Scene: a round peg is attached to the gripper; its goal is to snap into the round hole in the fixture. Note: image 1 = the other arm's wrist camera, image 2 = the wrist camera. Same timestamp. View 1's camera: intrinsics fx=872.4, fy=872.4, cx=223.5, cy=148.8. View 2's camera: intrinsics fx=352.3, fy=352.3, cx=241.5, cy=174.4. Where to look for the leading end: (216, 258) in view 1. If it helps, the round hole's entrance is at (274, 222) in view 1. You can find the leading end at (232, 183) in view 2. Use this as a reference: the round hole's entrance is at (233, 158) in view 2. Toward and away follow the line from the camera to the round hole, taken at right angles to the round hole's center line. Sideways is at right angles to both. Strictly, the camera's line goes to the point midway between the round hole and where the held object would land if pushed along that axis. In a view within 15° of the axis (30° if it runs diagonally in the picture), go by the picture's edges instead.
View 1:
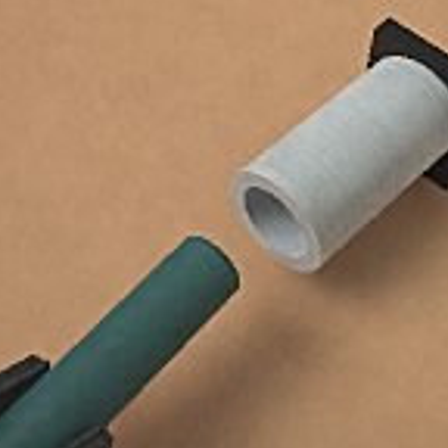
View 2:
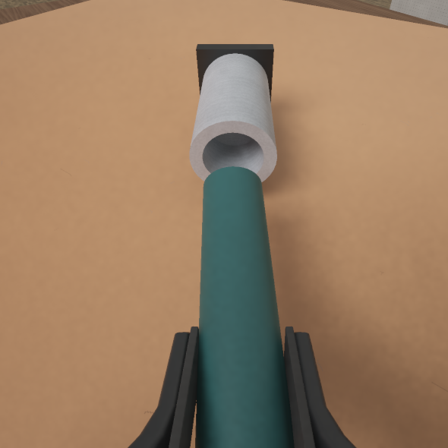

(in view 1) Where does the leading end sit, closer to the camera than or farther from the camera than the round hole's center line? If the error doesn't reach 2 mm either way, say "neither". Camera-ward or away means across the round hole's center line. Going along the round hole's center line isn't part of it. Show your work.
View 1: leading end at (216, 258), round hole at (274, 222)
View 2: leading end at (232, 183), round hole at (233, 158)
Let g be the gap along the axis, d the offset away from view 1's camera, and s the offset downward in view 1
s ≈ -2.4 mm
In view 1 it looks 16.7 mm out along the axis: 0.9 g + 0.43 d = 16.7
In view 2 it looks 7.8 mm out along the axis: 0.61 g + 0.74 d + 0.28 s = 7.8
Solving: g = 21.6 mm, d = -6.3 mm
So: Closer

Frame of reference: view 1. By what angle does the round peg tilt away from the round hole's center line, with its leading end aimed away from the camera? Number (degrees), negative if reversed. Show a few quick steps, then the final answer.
If it were straight, the round peg would be seen about 69° from end-on
It's seen about 72° from end-on
Its tail end leans 72 - 69 = 3° farther from the camera, so its leading end points closer to the camera
So: -3

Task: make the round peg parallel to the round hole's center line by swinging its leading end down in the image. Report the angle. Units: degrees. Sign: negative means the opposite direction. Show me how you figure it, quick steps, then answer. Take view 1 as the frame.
Leading end at (216, 258)
50 mm back along its center line: (67, 408)
If it were straight, that would be at (56, 393)
The difference has a component of 18.7 px down in the image
At about 4.48 px/mm, that's 18.7 / 4.48 = 4.2 mm
Its tail end leans asin(4.2 / 50) = 5° that way, so its leading end points up in the image
So: 5
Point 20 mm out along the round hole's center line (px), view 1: (220, 268)
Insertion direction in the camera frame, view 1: [0.71, -0.55, 0.44]
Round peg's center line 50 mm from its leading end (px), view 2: (240, 351)
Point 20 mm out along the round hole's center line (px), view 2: (232, 195)
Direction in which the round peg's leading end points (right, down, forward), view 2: [-0.05, -0.71, 0.70]
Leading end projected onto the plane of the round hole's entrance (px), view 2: (233, 143)
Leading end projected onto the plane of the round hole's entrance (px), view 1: (276, 208)
